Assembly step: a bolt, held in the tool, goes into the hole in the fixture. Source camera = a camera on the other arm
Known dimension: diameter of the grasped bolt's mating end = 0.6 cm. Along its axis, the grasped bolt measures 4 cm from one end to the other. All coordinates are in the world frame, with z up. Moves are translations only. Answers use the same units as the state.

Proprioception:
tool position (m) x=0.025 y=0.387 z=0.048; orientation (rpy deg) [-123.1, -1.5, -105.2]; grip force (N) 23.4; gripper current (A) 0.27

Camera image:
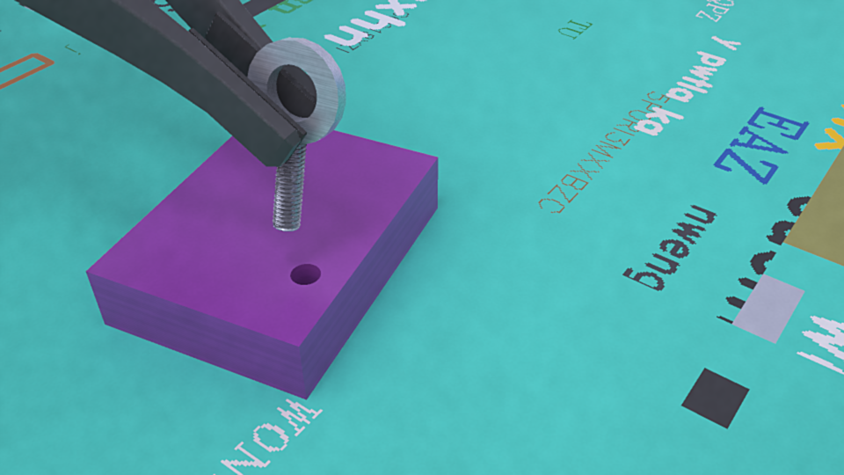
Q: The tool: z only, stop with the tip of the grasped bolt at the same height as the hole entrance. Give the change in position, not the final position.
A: x=0.000 y=0.000 z=-0.012
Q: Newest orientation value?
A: [-123.1, -1.5, -105.2]
